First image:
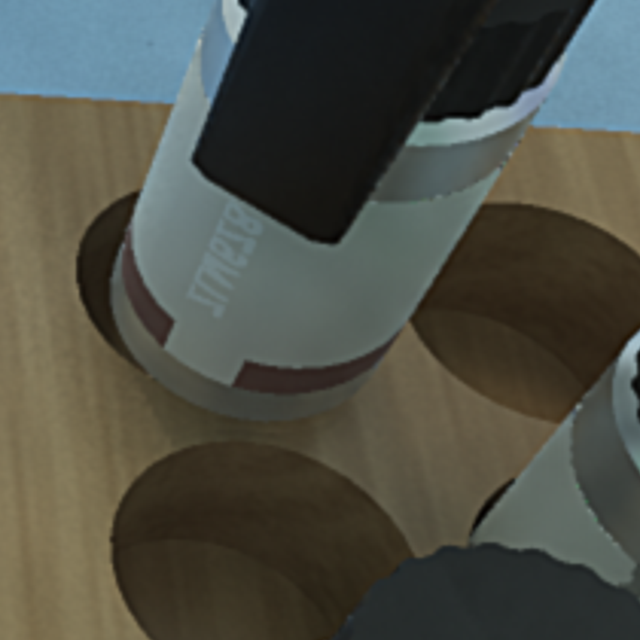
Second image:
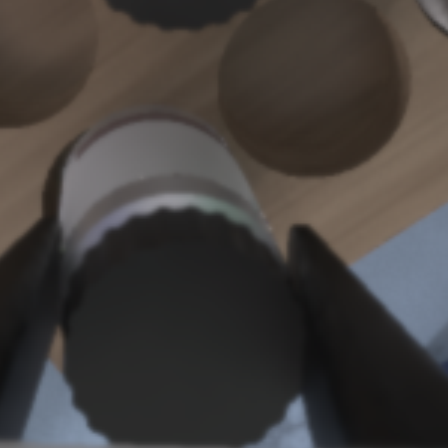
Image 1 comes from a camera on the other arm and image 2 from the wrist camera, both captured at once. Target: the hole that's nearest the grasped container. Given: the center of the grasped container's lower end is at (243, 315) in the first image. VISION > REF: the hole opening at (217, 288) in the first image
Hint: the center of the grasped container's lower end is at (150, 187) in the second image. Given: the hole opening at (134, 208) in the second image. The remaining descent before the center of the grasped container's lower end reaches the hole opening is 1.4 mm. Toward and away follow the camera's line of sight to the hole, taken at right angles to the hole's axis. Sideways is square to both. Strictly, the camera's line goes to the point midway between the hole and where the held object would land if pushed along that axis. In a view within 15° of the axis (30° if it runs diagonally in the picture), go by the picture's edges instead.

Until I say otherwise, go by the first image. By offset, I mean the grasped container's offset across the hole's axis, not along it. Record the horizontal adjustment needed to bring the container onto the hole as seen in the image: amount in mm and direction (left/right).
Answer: 3.7 mm left
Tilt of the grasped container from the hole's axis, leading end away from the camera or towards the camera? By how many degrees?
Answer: away, 5.8°
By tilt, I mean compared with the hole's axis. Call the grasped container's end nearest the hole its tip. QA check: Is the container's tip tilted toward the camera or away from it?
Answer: The tip is tilted 5.8° away from the camera.
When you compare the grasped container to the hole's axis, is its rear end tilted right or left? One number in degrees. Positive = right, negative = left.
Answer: -1.2
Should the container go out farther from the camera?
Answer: Yes
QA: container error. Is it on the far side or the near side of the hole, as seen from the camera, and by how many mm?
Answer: Near side, 3.3 mm
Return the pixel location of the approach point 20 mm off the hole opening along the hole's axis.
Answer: (278, 168)
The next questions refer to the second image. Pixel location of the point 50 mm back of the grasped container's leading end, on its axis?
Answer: (177, 311)
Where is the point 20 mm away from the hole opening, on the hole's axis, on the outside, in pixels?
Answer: (127, 250)
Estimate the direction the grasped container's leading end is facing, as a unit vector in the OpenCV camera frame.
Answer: [-0.08, -0.29, 0.95]
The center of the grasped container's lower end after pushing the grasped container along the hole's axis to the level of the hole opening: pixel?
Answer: (150, 185)
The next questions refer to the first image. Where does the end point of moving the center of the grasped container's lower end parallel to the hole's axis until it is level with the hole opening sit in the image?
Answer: (239, 323)
